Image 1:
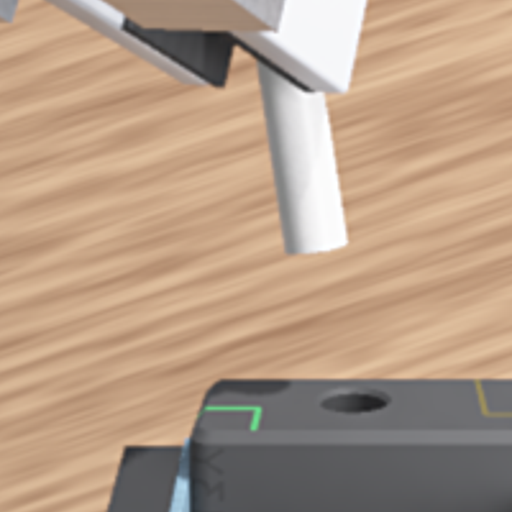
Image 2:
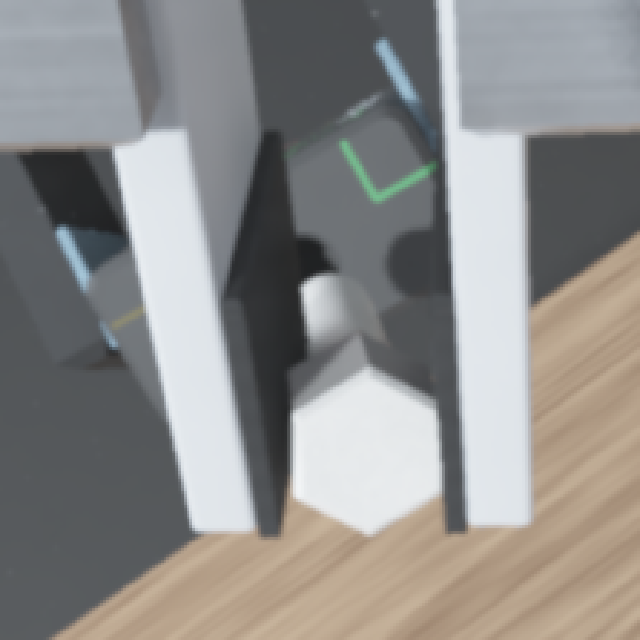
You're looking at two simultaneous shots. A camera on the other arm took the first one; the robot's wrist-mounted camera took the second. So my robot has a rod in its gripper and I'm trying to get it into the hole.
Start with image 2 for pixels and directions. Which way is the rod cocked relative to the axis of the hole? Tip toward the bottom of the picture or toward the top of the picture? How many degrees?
0 deg
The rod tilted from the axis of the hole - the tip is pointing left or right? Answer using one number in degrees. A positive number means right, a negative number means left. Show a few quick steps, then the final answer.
Tip at (332, 313)
30 mm back along its center line: (359, 411)
If it were straight, that would be at (282, 413)
The difference has a component of 76.0 px right
At about 14.31 px/mm, that's 76.0 / 14.31 = 5.3 mm
Its tail end leans asin(5.3 / 30) = 10° that way, so its tip points left
Final answer: -10
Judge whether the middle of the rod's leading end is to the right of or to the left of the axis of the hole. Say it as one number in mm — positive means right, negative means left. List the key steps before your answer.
Tip at (332, 313), hole at (301, 273)
Gap along the axis ≈ 16.7 mm
Pushed straight in, it lands at (351, 275)
Its miss has a component of 50.4 px right
Scale that way ≈ 9.86 px/mm
Offset = 50.4 / 9.86 = 5.1 mm
Final answer: 5.1
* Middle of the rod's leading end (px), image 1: (315, 247)
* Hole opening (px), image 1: (353, 399)
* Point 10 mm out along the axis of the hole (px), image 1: (353, 311)
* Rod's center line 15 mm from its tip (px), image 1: (295, 117)
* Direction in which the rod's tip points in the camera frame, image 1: [0.15, 0.99, -0.07]
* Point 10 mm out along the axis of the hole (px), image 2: (286, 295)
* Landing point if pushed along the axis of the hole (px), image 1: (315, 391)
